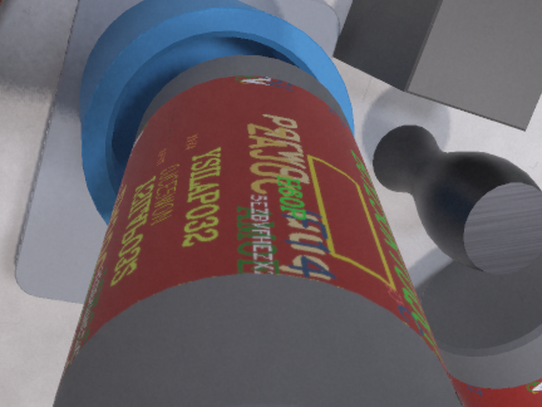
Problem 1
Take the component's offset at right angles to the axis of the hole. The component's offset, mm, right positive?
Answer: 4 mm
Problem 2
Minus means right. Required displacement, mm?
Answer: 4 mm
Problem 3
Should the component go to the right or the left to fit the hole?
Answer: It should go to the left.
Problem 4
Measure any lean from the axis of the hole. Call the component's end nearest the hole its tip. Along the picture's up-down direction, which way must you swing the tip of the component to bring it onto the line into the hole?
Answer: Downward
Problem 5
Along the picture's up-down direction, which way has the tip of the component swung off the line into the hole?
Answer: Upward
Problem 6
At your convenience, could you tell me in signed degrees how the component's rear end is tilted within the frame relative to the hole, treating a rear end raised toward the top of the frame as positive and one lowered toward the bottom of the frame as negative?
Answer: -8°
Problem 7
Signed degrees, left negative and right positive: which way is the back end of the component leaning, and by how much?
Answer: -12°
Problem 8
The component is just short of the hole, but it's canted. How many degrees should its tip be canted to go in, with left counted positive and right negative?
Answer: +12°
